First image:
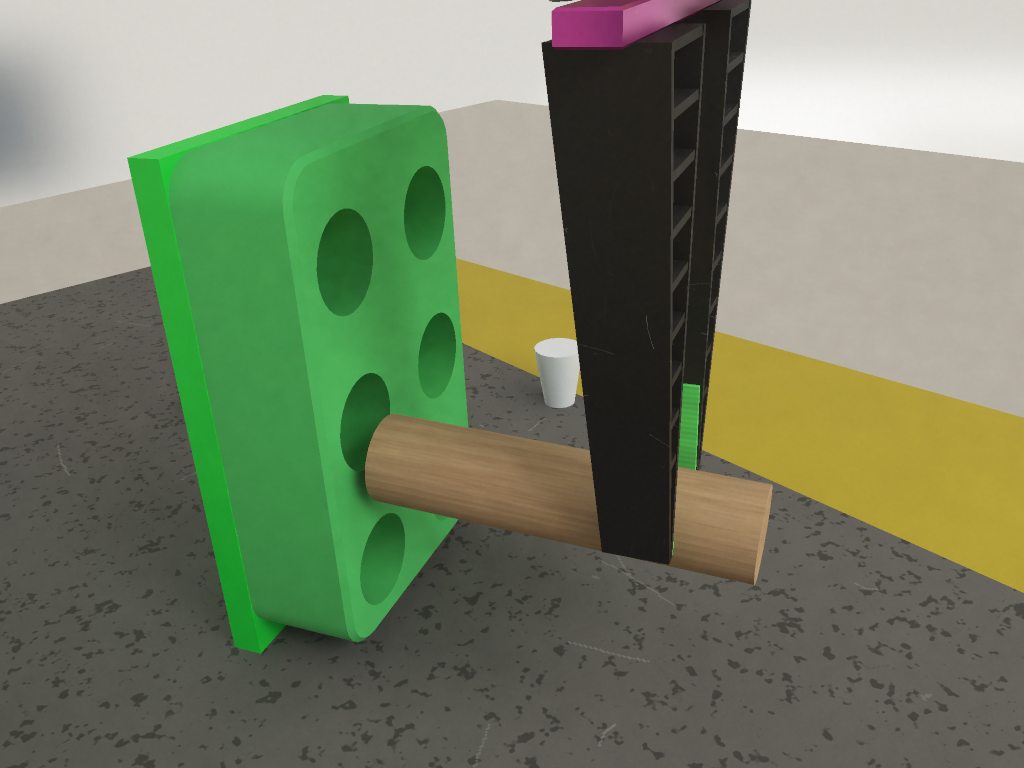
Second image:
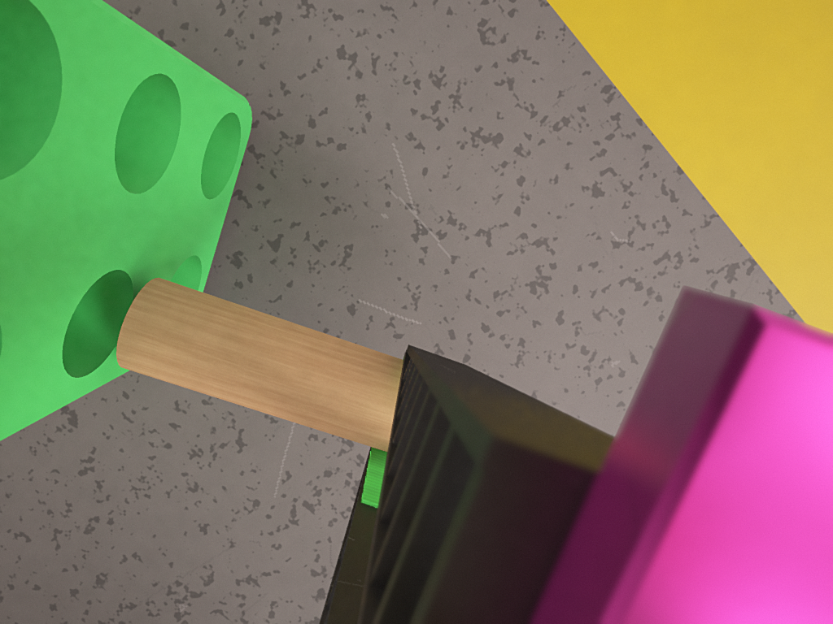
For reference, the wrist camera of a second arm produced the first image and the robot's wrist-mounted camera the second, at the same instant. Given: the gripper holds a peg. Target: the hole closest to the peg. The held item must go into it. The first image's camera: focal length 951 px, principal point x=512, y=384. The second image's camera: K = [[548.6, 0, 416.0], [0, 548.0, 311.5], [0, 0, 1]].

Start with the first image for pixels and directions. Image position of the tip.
x=386, y=457

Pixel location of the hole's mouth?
x=366, y=422

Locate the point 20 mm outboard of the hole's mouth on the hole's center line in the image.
x=433, y=432

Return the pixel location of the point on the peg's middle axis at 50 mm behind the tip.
x=562, y=493

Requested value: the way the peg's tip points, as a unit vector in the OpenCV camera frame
[-0.93, -0.16, 0.33]

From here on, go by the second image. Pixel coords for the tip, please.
x=143, y=322

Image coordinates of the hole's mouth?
x=100, y=323

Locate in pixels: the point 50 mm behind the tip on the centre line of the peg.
x=333, y=385

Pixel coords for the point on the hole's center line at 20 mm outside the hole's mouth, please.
x=183, y=351

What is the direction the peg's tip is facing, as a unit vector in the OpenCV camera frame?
[-0.94, -0.33, -0.10]

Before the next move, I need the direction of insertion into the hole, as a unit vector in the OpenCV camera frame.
[-0.94, -0.33, -0.06]

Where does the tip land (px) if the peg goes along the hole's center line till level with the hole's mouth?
x=123, y=315

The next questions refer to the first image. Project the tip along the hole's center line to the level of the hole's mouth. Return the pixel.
x=370, y=454

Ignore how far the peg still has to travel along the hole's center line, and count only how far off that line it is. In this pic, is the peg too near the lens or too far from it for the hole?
Too far

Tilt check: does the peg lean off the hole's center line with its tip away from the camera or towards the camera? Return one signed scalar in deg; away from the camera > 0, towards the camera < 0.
-1

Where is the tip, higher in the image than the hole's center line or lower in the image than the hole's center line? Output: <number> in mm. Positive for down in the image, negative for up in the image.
8

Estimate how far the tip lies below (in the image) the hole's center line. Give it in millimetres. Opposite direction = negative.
8

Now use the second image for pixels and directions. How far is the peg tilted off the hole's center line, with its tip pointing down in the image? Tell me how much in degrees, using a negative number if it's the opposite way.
1

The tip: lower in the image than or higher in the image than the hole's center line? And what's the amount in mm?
higher, 3 mm

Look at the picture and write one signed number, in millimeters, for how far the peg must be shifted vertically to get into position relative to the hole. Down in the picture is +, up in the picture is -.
+3 mm
